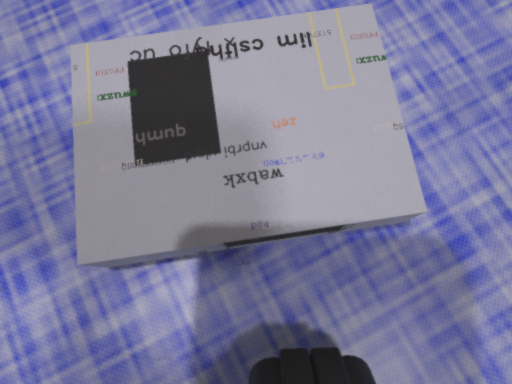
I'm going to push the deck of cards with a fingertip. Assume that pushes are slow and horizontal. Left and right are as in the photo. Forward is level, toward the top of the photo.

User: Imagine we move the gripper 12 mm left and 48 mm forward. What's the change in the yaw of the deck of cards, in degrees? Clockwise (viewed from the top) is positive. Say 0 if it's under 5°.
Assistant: 0
